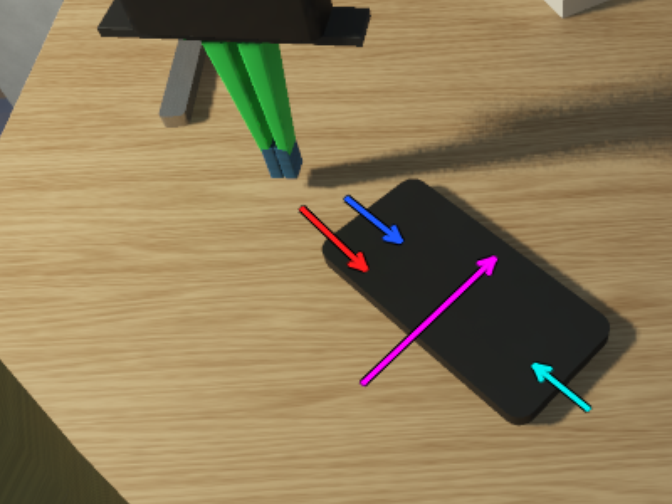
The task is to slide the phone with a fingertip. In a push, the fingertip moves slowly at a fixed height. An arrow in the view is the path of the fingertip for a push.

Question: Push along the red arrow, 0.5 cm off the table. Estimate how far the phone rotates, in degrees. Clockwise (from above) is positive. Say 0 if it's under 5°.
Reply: -9
